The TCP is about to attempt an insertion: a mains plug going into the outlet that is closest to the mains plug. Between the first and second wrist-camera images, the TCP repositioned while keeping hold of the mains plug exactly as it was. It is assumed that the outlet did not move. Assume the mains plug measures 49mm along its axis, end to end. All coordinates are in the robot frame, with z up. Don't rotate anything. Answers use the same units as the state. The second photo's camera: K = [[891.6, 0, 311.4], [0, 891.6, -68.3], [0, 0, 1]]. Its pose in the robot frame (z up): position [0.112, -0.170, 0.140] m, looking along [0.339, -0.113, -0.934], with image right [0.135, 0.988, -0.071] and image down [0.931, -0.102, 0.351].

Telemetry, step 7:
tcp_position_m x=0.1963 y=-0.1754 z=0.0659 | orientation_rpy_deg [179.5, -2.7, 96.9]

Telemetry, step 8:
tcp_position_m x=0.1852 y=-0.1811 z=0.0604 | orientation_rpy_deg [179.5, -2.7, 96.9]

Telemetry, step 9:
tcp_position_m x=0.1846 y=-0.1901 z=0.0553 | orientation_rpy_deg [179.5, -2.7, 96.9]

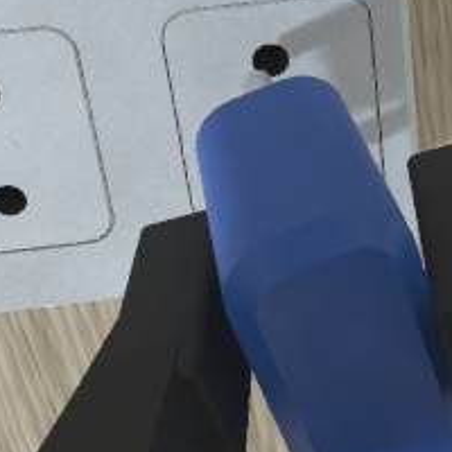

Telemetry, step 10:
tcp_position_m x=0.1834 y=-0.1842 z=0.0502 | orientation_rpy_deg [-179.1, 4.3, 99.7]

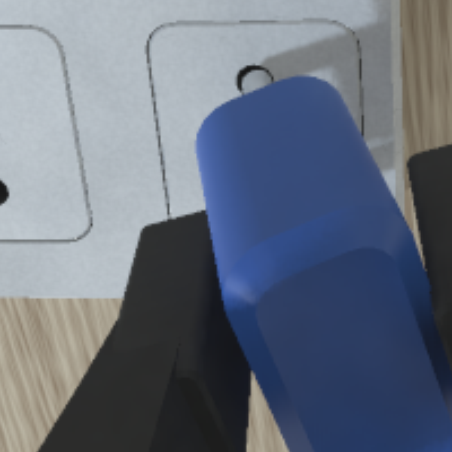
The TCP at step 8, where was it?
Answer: x=0.1852 y=-0.1811 z=0.0604
